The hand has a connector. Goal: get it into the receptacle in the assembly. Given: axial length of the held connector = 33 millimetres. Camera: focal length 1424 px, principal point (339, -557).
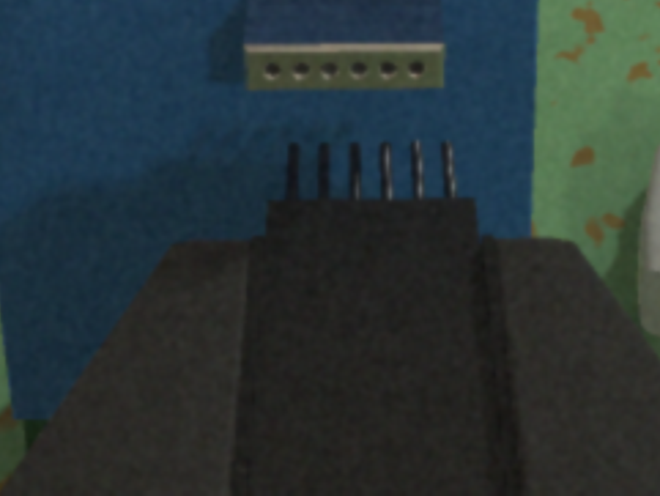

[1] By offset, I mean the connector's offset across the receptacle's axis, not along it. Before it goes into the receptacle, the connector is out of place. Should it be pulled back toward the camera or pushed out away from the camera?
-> Pulled back
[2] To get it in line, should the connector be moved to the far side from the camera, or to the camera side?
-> To the camera side, 1 mm.
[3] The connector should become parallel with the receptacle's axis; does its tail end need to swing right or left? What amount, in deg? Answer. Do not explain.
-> 0°
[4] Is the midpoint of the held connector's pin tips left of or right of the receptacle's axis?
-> Right
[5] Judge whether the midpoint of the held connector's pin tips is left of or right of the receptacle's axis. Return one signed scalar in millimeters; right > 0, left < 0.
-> 2
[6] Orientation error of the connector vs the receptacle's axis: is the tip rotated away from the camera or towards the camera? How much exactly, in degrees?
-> 0°
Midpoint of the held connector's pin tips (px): (370, 146)
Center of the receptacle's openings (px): (344, 70)
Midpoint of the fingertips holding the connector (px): (372, 260)
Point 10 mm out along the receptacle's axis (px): (343, 161)
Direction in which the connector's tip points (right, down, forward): [0.01, -0.32, 0.95]
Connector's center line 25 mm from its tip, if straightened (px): (374, 443)
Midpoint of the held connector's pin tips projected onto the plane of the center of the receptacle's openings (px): (369, 79)
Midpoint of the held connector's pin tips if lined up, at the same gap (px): (343, 136)
